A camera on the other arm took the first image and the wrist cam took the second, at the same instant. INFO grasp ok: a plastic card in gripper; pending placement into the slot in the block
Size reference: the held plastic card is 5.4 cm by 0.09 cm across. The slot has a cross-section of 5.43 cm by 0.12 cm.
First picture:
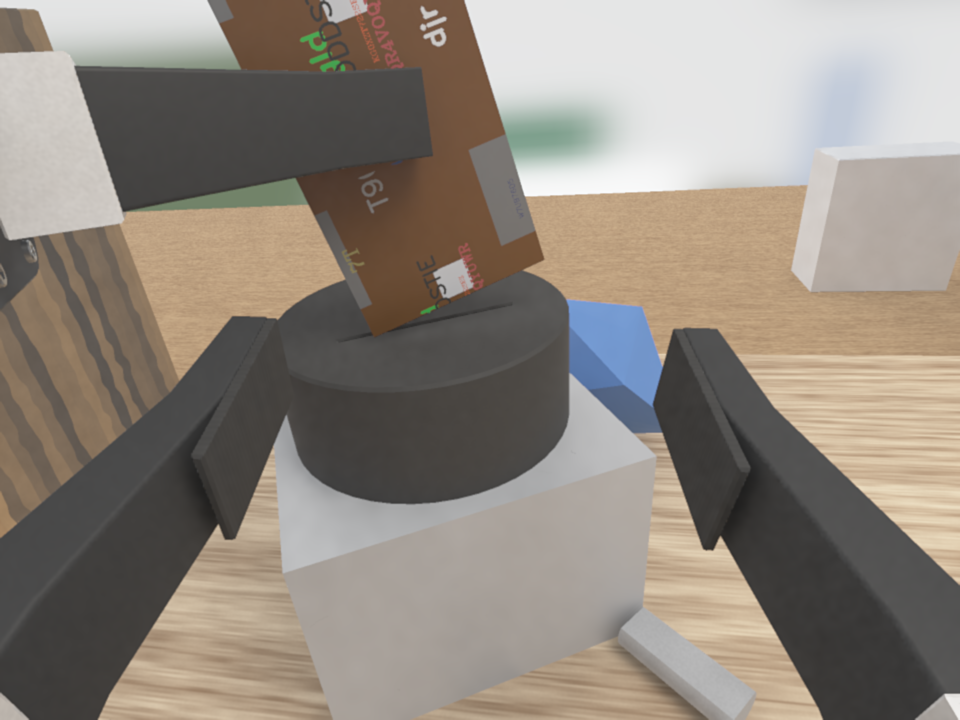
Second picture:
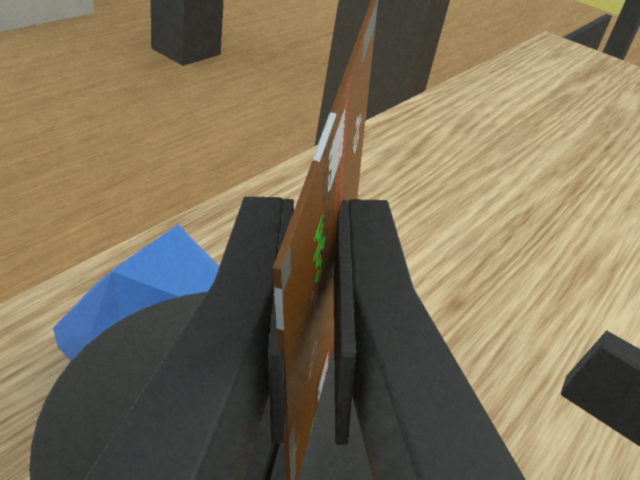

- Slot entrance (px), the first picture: [429, 321]
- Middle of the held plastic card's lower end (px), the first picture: [460, 297]
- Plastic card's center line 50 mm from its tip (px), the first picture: [390, 121]
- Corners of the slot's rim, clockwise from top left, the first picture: [341, 339], [508, 303], [510, 304], [342, 340]
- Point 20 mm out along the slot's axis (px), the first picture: [420, 257]
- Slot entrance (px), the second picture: [280, 431]
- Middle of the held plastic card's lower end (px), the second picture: [320, 387]
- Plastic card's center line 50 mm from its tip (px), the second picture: [327, 265]
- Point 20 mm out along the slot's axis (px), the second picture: [290, 377]
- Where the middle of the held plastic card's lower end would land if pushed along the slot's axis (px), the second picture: [315, 409]
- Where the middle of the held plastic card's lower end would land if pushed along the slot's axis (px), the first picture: [463, 323]
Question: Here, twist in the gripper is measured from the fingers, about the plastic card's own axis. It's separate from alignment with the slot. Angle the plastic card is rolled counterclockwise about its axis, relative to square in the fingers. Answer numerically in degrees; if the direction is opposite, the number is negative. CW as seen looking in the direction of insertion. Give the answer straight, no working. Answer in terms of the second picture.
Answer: -13
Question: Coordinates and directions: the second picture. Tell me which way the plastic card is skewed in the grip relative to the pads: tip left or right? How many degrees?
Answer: 0°
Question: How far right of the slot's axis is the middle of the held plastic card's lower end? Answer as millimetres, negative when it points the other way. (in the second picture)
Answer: 7.1
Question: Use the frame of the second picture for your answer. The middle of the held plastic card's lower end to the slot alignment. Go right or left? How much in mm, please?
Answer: Left, 7.1 mm
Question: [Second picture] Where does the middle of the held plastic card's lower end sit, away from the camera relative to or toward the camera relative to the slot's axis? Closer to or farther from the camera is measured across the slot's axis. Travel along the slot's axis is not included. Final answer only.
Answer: Away
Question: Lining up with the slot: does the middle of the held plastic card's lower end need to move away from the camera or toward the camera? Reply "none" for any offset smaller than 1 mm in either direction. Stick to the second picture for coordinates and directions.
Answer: Toward
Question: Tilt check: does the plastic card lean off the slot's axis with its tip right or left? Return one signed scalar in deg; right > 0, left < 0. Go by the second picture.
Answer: 5
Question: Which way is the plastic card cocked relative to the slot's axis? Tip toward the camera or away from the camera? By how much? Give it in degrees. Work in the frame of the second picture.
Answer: Away, 14°
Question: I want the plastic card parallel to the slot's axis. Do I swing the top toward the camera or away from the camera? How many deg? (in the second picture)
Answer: Away, 14°
